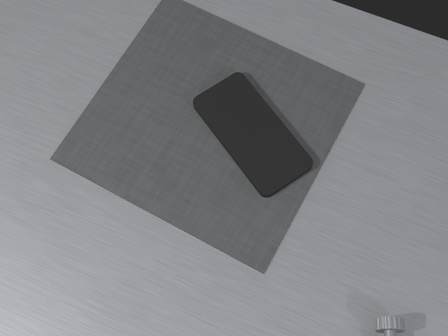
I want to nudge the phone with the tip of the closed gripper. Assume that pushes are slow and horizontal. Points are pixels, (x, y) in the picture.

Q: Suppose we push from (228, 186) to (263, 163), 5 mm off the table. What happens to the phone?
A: It slides, and turns counterclockwise by about 20° (seen from above).
